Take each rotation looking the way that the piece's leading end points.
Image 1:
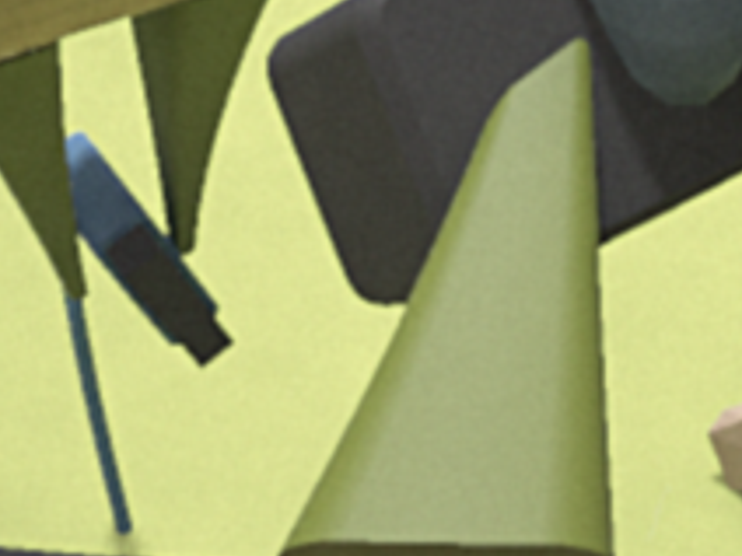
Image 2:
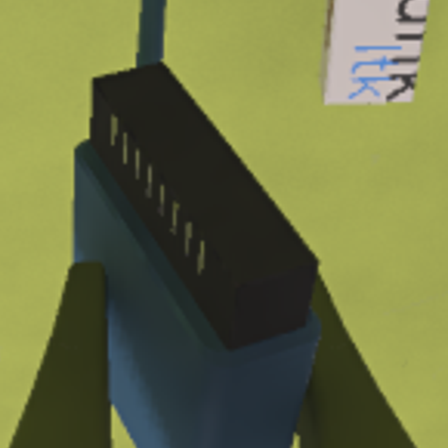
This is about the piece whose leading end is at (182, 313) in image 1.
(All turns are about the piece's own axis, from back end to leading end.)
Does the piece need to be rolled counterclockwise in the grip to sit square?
yes
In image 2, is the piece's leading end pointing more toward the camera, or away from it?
toward
